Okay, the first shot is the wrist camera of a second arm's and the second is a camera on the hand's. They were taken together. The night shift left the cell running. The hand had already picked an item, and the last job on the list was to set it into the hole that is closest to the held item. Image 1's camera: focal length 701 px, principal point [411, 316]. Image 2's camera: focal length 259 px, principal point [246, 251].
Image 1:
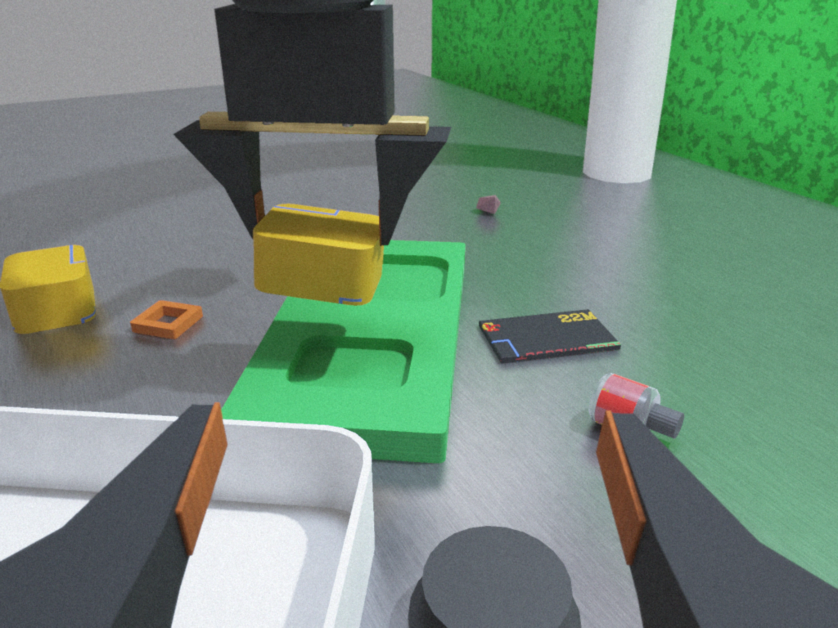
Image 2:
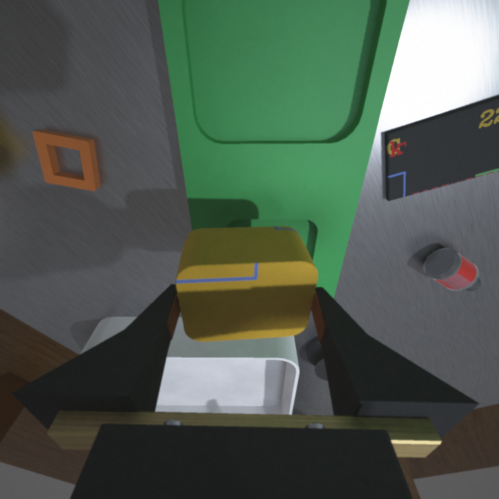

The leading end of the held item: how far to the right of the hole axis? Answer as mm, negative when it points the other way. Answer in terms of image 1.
-12.5

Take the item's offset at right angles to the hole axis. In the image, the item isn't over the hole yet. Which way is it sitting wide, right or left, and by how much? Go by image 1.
Left, 12.5 mm

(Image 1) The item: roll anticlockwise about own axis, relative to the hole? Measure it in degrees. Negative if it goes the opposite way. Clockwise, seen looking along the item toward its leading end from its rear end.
-1.3

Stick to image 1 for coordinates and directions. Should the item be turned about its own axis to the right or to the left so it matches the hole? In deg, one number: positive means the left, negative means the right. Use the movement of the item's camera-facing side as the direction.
-1.3

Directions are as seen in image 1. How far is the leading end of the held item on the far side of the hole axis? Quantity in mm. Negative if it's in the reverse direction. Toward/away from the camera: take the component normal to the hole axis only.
18.8

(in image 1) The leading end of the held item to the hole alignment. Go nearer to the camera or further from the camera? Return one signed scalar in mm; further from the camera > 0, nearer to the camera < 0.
-18.8
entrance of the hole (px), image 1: [351, 360]
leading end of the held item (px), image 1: [320, 279]
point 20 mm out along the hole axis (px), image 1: [349, 324]
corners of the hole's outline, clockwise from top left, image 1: [304, 334], [415, 339], [405, 391], [280, 384]
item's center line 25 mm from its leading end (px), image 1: [321, 230]
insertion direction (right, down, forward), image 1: [0.01, 0.88, 0.48]
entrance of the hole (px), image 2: [270, 250]
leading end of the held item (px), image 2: [242, 265]
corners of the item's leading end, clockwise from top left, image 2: [181, 228], [302, 225], [291, 294], [191, 299]
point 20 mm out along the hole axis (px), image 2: [272, 270]
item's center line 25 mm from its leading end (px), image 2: [247, 300]
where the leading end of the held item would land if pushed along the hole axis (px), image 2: [244, 229]
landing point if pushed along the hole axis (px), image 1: [324, 342]

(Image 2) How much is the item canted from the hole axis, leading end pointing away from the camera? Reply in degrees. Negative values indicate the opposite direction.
0.3

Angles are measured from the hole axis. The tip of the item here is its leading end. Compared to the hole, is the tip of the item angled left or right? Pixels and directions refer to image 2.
Left.
